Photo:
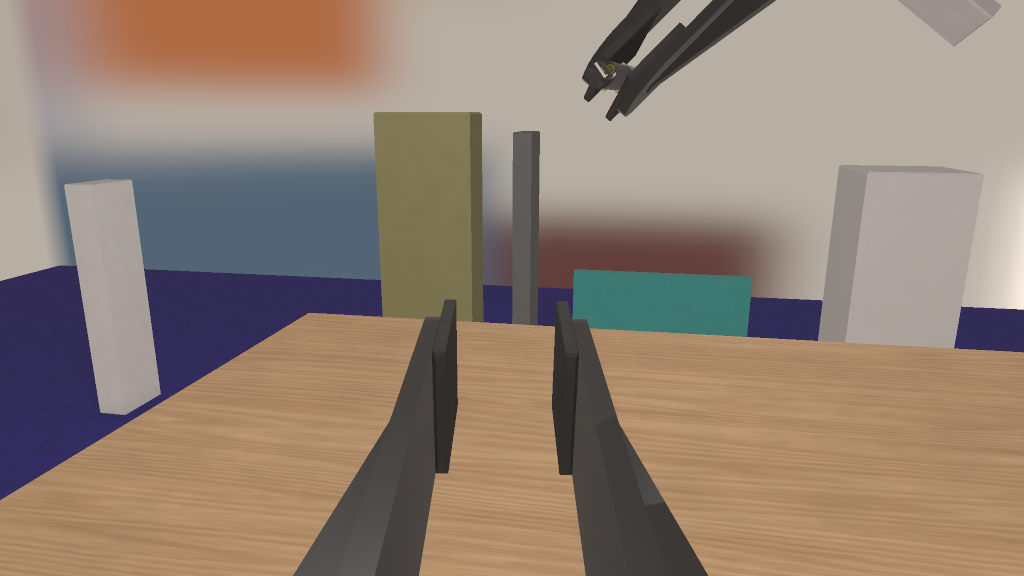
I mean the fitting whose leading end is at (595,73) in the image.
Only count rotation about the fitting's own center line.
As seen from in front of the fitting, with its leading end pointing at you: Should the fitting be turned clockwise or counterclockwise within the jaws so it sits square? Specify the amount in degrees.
14° counterclockwise

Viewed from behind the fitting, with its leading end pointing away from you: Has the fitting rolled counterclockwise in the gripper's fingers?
Yes

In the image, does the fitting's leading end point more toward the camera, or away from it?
Toward

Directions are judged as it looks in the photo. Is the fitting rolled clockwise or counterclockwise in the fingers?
Clockwise

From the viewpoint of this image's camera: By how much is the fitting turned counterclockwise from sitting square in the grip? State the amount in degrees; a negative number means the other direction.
-14
